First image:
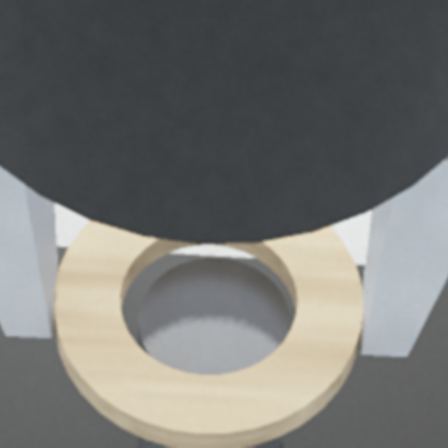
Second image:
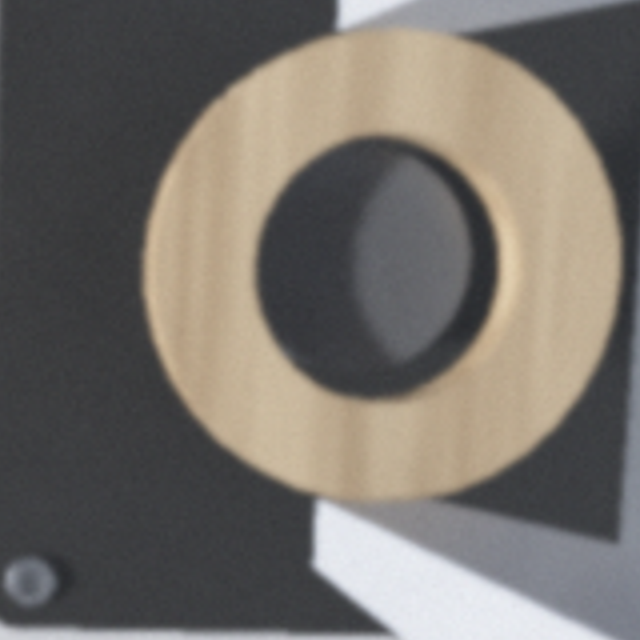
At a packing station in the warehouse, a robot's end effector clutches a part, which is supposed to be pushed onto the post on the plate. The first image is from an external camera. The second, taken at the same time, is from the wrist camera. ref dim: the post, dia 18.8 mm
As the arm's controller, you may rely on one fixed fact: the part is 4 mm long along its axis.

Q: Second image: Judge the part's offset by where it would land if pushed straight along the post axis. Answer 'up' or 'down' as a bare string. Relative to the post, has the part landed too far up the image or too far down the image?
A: down
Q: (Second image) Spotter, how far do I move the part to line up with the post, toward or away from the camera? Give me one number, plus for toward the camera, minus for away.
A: +0.6 mm
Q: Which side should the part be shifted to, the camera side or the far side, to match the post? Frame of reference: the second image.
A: The camera side, 0.6 mm.
